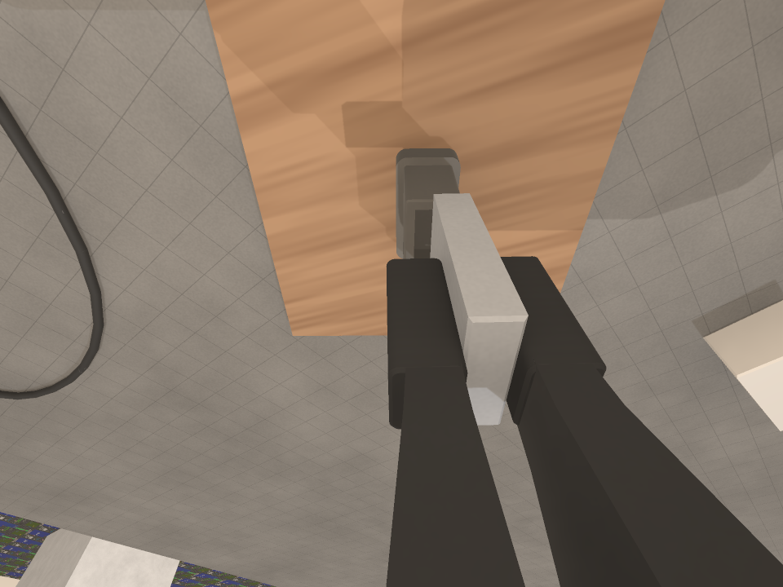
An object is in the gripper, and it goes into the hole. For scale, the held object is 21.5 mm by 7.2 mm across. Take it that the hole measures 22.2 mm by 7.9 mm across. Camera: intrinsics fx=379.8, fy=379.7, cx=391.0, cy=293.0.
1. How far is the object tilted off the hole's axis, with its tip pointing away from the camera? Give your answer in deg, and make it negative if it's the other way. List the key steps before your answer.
Tip at (447, 240)
30 mm back along its center line: (474, 334)
If it were straight, that would be at (466, 343)
The difference has a component of 7.5 px toward the camera
At about 4.37 px/mm, that's 7.5 / 4.37 = 1.7 mm
Its tail end leans asin(1.7 / 30) = 3° that way, so its tip points away from the camera
Answer: 3
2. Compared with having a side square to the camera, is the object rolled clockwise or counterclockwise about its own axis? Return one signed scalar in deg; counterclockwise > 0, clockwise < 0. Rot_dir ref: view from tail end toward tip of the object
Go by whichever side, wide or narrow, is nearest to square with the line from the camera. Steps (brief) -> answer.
Across its tip, its midline runs from (433, 240) to (461, 240)
Square to the camera, that would run from (433, 244) to (461, 236)
So it's rolled about 18° clockwise
Answer: -18
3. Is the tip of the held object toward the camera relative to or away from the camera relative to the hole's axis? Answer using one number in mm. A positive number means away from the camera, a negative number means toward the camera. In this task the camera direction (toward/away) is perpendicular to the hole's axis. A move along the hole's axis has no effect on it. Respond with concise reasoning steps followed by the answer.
Tip at (447, 240), hole at (430, 252)
Gap along the axis ≈ 4.1 mm
Pushed straight in, it lands at (445, 230)
Its miss has a component of 19.1 px toward the camera
Scale that way ≈ 3.67 px/mm
Offset = 19.1 / 3.67 = 5.2 mm
Answer: -5.2
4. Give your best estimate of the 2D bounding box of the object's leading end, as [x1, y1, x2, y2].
[430, 194, 466, 279]
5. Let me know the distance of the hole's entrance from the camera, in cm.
9.0 cm
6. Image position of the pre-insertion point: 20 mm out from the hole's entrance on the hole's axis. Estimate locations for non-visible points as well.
(437, 310)
